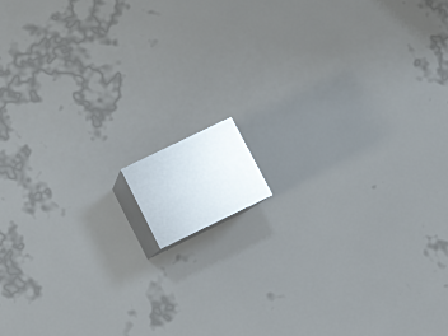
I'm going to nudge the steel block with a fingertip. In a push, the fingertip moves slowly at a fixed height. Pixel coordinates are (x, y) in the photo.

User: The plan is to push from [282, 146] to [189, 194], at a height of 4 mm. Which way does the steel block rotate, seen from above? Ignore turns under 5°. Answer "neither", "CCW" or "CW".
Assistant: neither
